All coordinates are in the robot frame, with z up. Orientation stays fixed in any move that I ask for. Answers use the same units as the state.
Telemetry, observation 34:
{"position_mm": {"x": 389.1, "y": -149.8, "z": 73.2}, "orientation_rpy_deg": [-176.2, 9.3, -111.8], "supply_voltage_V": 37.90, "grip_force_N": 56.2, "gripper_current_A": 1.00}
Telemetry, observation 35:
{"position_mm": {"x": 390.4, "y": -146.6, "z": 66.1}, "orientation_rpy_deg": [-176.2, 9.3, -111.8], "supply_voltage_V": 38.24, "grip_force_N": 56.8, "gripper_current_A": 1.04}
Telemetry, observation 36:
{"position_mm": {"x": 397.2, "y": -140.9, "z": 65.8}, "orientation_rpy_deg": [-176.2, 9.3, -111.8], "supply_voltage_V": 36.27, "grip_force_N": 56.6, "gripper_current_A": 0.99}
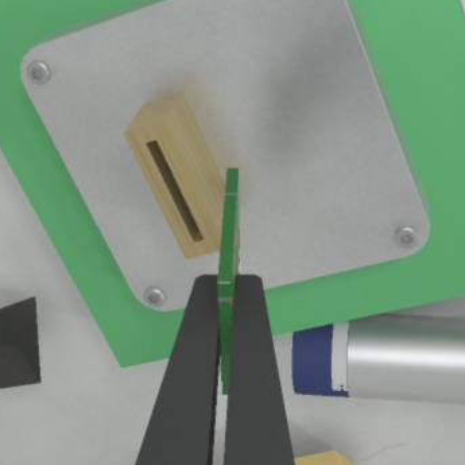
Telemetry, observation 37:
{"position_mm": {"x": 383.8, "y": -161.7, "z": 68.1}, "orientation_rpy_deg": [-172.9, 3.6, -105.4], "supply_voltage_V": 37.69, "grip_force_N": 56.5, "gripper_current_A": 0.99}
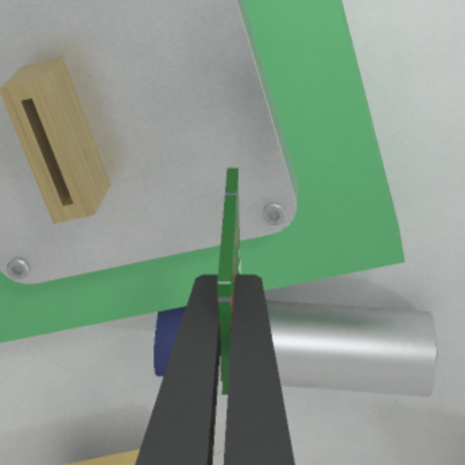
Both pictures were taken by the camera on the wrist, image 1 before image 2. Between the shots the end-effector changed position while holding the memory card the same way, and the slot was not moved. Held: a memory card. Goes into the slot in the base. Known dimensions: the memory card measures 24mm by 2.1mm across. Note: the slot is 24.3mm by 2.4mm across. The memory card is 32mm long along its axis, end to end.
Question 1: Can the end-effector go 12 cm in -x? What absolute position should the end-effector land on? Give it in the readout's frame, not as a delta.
{"x": 263.8, "y": -161.7, "z": 68.1}
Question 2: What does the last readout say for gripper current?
0.99 A
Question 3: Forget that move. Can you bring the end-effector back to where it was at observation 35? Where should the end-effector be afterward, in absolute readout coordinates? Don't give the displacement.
{"x": 390.4, "y": -146.6, "z": 66.1}
